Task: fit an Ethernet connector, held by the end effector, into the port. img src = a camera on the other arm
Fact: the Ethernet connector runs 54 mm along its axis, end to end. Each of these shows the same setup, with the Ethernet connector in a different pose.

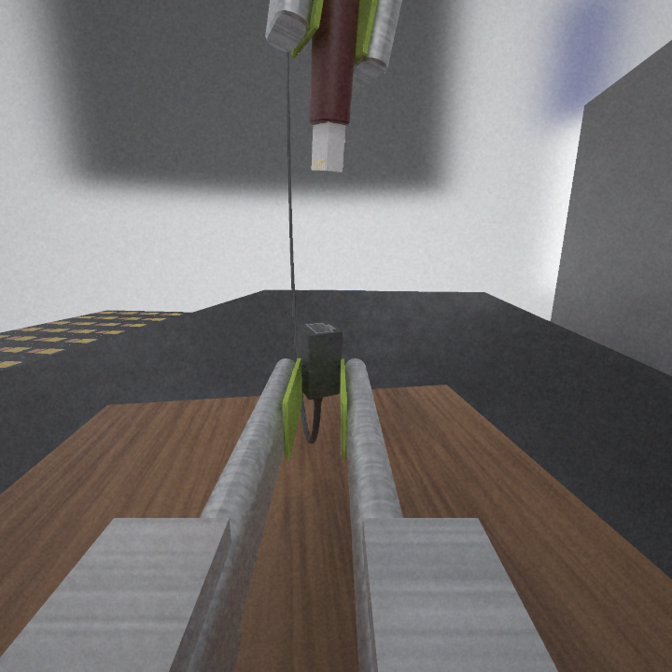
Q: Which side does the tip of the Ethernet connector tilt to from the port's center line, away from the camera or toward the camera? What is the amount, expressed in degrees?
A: away, 6°
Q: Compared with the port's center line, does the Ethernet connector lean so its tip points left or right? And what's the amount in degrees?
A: left, 2°
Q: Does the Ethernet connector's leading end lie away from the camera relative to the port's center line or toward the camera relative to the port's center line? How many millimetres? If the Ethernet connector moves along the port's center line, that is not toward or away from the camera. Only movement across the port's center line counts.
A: toward, 3.5 mm
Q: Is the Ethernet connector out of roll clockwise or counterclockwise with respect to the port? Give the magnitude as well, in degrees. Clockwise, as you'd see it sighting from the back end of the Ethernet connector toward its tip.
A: counterclockwise, 7°
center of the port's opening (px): (319, 328)

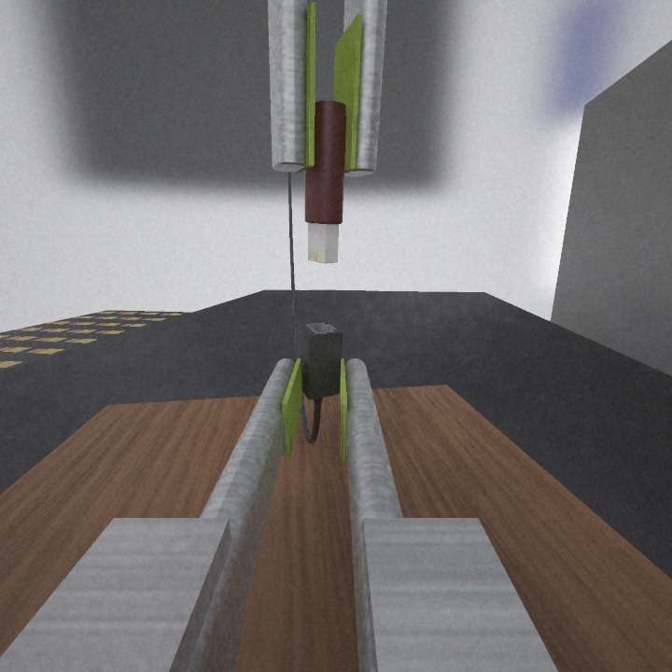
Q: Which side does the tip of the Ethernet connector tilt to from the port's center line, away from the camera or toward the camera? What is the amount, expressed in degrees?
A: 0°
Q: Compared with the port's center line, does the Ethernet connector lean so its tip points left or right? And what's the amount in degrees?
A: 0°
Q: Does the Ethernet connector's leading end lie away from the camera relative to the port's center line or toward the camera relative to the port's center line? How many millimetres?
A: toward, 1.4 mm
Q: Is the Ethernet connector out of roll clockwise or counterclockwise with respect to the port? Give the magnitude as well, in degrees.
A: counterclockwise, 14°
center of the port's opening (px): (319, 328)

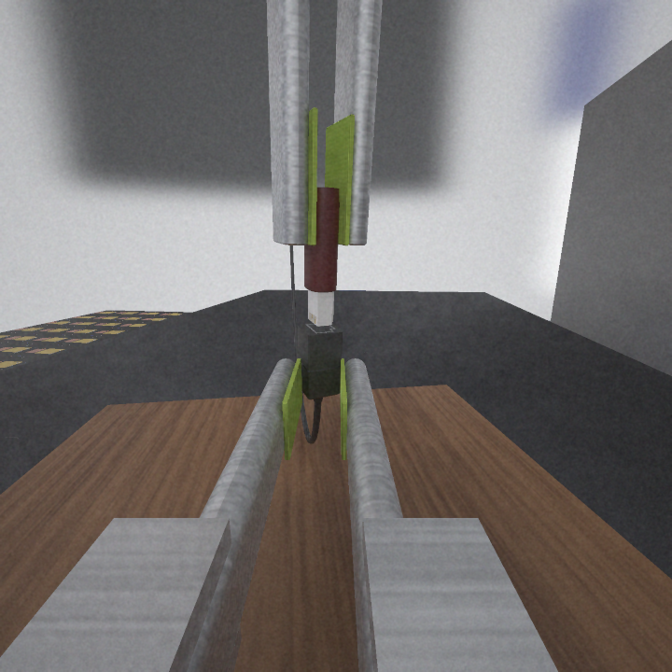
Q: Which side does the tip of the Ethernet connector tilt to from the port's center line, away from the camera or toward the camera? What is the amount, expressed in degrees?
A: 0°
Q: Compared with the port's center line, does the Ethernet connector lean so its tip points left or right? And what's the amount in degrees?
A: 0°
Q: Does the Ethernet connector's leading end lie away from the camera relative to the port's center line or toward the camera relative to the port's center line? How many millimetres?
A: 0.0 mm
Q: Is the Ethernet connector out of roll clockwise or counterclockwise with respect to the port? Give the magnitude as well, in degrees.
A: 0°
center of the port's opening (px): (319, 328)

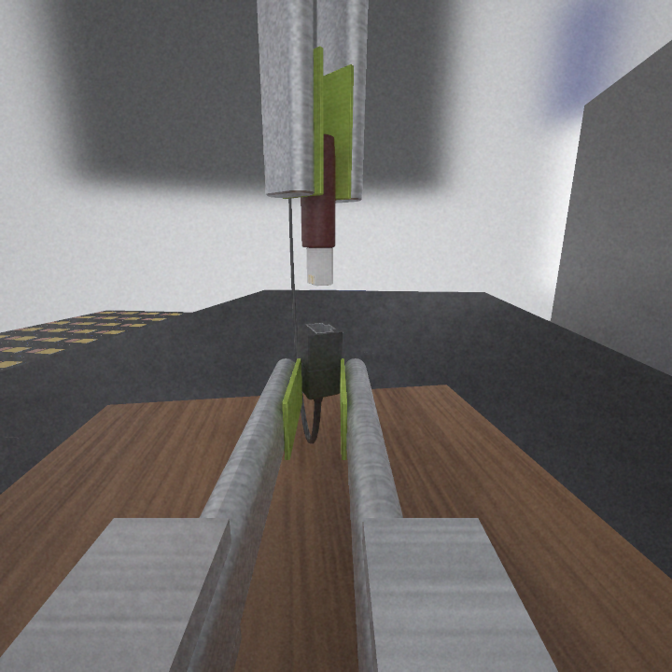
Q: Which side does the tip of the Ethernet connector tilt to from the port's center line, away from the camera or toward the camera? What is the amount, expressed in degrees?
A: toward, 4°
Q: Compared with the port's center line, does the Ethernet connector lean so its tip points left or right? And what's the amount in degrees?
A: right, 2°
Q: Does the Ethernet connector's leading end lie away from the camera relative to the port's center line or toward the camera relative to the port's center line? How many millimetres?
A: toward, 1.4 mm
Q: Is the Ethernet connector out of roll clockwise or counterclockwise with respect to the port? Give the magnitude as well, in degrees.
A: clockwise, 2°
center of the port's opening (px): (319, 328)
